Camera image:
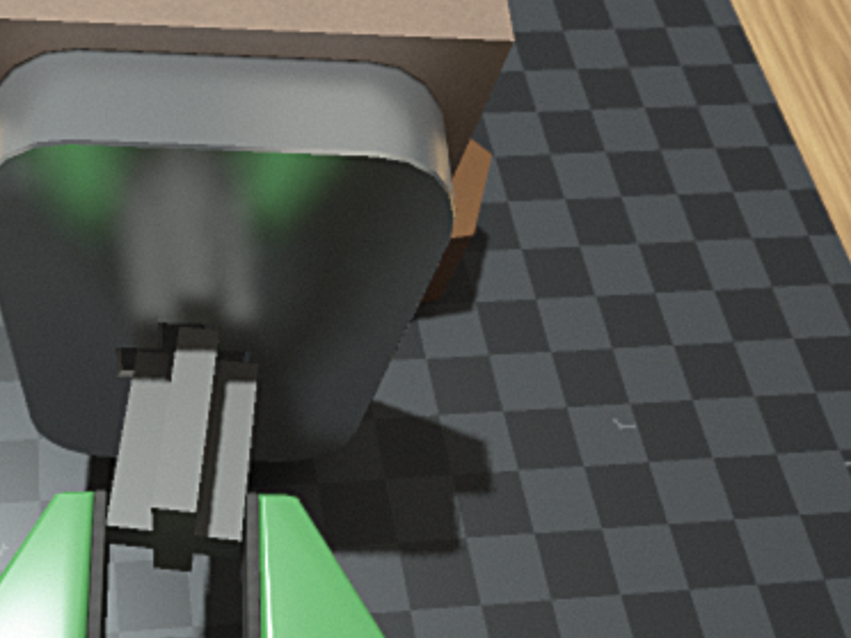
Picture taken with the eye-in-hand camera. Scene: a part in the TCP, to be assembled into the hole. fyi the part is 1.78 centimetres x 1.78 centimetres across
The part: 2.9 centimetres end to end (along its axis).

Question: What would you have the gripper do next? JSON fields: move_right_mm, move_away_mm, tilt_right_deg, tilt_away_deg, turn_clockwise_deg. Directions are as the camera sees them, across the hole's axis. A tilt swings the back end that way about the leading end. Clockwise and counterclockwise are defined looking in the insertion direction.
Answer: {"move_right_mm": -2.2, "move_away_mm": 0.7, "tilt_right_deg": 6, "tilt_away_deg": 6, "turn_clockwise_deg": 1}
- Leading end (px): [196, 369]
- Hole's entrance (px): [182, 364]
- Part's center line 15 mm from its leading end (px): [185, 453]
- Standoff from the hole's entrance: 1.3 mm
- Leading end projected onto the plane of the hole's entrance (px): [197, 362]
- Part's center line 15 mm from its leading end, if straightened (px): [196, 459]
